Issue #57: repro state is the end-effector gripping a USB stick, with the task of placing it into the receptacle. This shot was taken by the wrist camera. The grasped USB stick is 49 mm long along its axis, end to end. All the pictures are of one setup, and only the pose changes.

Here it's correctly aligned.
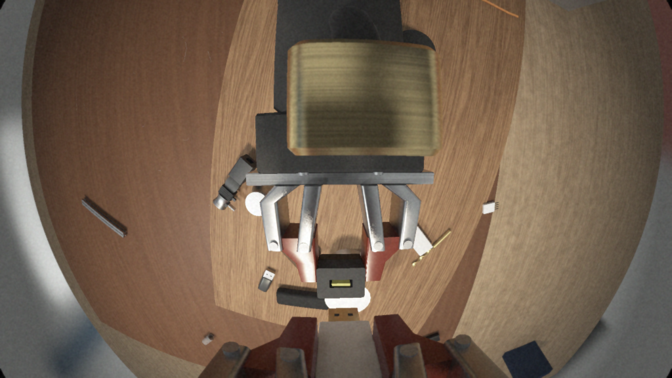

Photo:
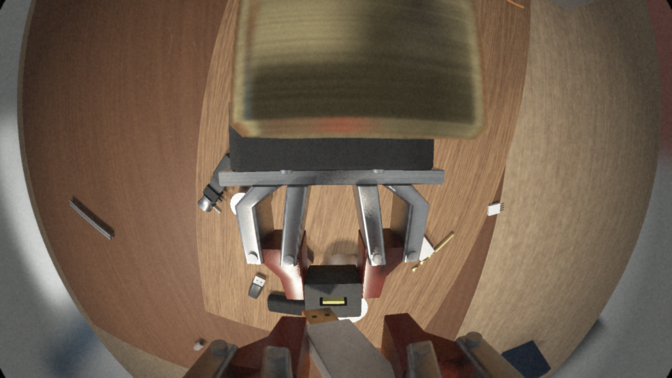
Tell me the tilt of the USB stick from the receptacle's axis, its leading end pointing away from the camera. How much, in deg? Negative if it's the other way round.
-0.1

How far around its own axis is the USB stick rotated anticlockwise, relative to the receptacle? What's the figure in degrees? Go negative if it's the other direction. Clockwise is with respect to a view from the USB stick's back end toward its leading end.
-5.4

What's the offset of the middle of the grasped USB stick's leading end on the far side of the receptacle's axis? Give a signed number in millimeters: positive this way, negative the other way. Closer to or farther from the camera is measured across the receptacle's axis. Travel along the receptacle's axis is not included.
0.5
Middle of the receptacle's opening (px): [333, 301]
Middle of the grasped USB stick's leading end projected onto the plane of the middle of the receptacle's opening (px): [316, 302]
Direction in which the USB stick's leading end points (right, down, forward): [-0.40, -0.07, 0.92]

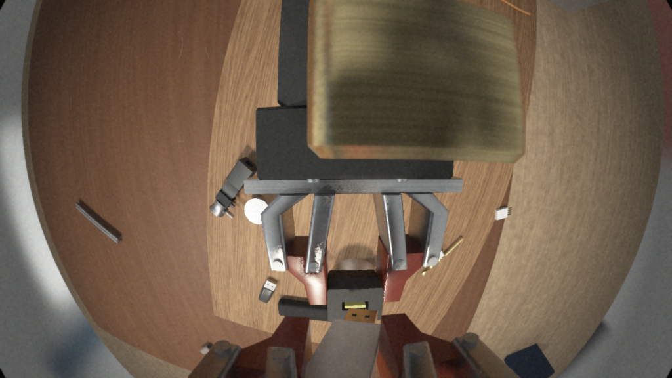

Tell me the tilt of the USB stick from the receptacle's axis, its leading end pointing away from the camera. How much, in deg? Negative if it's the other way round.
4.1

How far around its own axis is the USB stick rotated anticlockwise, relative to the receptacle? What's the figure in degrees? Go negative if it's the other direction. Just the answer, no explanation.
0.0

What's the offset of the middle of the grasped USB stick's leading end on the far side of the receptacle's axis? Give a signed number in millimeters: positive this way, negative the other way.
-1.8
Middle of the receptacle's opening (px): [355, 306]
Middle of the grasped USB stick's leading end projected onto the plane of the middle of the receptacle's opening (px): [360, 301]
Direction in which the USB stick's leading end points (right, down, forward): [0.28, -0.02, 0.96]

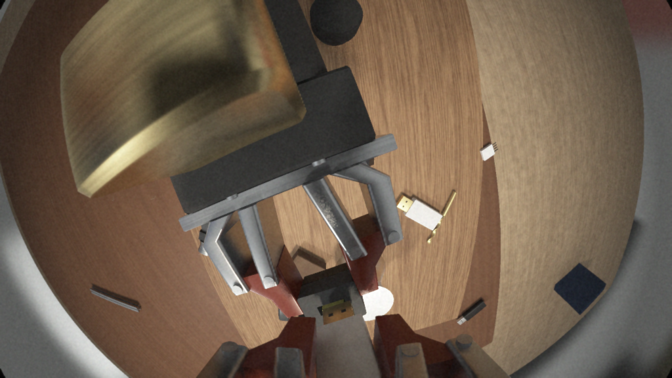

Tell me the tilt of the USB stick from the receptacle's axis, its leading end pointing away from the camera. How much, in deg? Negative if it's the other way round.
-5.2

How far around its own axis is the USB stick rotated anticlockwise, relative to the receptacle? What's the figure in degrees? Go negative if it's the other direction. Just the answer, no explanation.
-0.5

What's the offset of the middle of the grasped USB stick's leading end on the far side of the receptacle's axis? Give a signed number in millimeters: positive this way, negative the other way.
-0.7
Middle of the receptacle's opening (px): [332, 307]
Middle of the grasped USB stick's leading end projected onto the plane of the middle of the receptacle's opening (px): [337, 306]
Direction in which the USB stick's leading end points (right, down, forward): [-0.09, -0.14, 0.99]

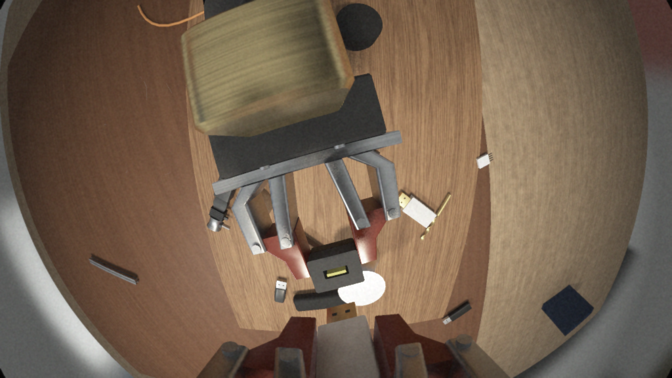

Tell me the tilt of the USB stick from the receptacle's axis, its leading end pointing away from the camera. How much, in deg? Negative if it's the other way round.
-4.8

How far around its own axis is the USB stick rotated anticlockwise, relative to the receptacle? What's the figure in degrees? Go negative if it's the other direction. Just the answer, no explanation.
1.7

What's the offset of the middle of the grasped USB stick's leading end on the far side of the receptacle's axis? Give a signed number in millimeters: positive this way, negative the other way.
7.4
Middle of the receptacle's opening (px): [336, 272]
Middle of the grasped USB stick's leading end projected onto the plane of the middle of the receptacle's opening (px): [340, 285]
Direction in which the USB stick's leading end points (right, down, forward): [-0.03, -0.13, 0.99]

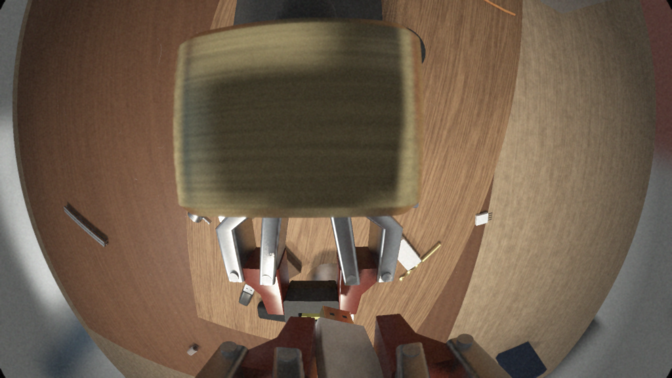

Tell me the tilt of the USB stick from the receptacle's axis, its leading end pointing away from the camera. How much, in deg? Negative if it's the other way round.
0.4

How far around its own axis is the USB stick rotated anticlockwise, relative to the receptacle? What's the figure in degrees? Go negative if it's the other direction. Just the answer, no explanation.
-20.2

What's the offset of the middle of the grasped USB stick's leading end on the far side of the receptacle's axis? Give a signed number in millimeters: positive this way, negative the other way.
-9.1
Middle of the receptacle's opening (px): [311, 317]
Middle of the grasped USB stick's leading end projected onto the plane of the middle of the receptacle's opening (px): [333, 301]
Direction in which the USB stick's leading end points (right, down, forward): [-0.13, -0.04, 0.99]
